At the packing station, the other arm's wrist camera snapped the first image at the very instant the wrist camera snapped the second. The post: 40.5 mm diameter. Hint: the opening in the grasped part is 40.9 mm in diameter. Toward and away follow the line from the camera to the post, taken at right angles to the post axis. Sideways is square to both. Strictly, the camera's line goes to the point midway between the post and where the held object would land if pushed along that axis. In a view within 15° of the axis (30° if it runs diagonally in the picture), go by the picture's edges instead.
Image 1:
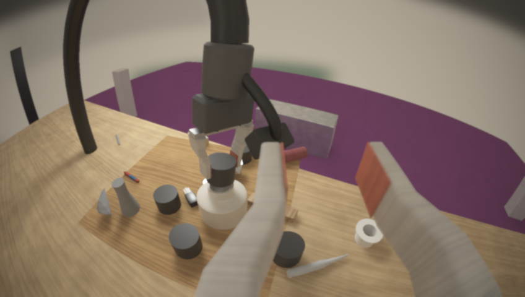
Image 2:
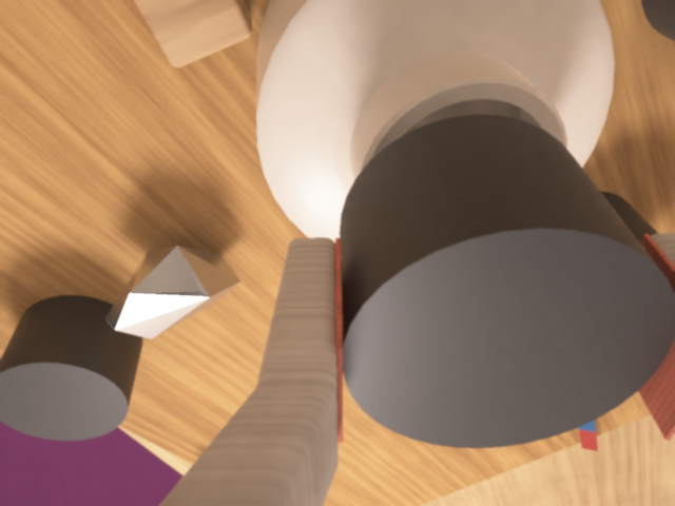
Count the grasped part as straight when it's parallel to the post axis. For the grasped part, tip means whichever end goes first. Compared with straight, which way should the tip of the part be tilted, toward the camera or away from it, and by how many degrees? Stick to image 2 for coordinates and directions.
Toward the camera, 4.0°

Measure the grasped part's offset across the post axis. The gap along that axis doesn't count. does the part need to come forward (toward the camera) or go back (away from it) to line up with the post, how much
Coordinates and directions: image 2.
forward, 1 mm

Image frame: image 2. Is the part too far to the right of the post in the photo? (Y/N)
N

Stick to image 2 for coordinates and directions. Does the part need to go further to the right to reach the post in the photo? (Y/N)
Y

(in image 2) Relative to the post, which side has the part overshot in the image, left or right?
Left

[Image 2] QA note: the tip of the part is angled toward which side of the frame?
Right

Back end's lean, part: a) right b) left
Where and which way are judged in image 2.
b
